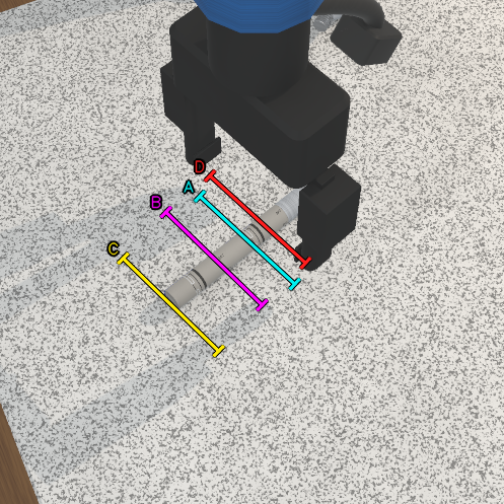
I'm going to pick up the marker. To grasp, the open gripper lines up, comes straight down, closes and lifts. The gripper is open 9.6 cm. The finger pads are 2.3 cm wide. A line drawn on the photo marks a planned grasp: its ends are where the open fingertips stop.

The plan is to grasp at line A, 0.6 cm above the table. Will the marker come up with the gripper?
Yes.
